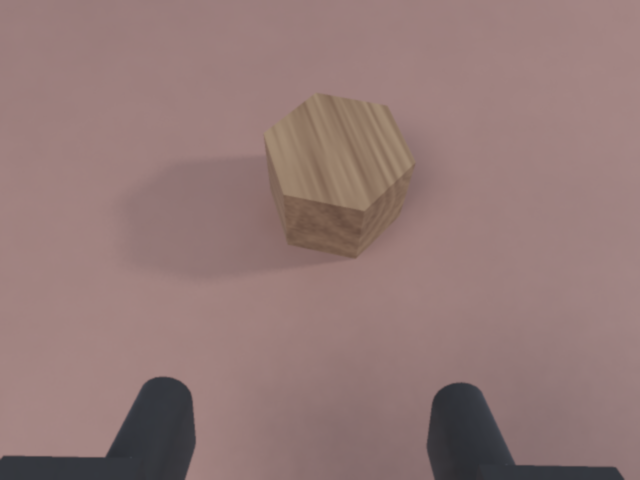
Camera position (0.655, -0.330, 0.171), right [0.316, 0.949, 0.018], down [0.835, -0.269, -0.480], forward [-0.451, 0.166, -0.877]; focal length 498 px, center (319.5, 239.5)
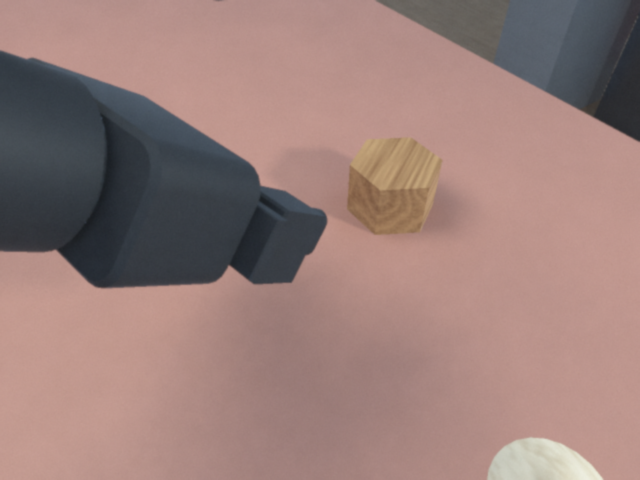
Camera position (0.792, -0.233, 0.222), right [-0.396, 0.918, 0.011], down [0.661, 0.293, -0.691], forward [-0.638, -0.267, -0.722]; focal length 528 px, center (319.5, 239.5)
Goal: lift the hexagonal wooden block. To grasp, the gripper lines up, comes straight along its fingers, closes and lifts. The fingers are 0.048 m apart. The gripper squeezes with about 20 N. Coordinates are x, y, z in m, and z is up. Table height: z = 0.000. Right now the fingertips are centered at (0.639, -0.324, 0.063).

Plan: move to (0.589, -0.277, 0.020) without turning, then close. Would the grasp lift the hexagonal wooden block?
No

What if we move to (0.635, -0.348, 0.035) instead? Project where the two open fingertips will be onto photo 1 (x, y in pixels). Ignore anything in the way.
(121, 450) and (312, 453)

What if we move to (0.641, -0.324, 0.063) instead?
(196, 425) and (431, 430)

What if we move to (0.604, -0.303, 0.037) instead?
(262, 287) and (427, 290)

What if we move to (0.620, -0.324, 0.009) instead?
(216, 385) and (368, 388)
